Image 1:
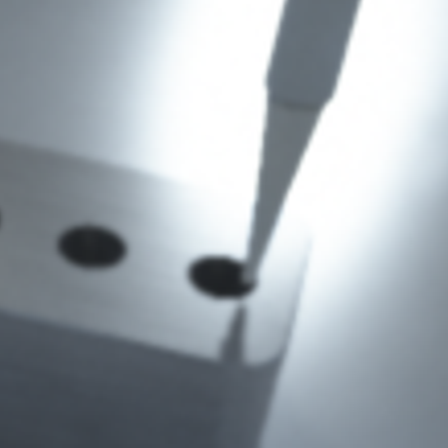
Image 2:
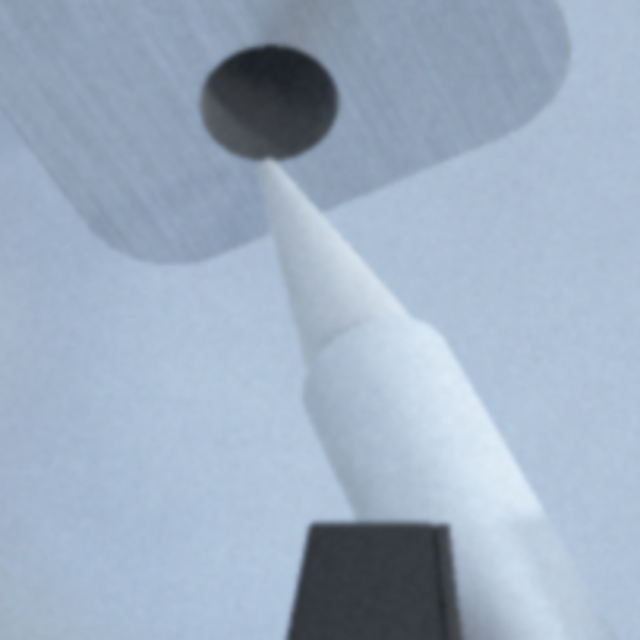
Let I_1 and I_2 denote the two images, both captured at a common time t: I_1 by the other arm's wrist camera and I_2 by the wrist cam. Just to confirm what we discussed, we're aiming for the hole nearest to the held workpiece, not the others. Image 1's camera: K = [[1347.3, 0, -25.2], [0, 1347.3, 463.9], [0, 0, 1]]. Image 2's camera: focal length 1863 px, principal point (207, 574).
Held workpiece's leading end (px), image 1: (248, 281)
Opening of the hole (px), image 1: (222, 277)
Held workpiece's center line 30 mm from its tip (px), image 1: (307, 54)
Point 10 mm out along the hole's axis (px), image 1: (236, 217)
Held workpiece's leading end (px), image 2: (266, 169)
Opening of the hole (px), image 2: (269, 104)
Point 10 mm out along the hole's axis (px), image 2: (272, 196)
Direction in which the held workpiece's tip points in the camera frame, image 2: [-0.24, -0.66, 0.71]
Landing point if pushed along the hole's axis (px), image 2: (266, 152)
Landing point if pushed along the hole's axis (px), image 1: (245, 292)
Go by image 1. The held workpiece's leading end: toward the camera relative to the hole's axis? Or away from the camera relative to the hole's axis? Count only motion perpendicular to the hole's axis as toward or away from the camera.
Toward
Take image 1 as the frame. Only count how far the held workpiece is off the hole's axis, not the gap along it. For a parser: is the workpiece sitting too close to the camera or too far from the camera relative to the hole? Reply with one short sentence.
It is too close to the camera.
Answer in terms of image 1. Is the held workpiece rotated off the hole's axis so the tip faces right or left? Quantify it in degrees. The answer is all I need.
Left, 1°
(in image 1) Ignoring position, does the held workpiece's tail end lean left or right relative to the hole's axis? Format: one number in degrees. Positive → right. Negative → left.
+1
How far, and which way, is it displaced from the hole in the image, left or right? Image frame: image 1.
3.5 mm right
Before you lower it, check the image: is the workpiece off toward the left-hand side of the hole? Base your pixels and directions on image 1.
No
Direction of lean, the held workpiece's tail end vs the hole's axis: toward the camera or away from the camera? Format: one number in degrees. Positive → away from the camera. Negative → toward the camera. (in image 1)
+15
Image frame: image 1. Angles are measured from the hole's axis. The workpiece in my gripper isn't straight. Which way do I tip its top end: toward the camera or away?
Toward the camera.
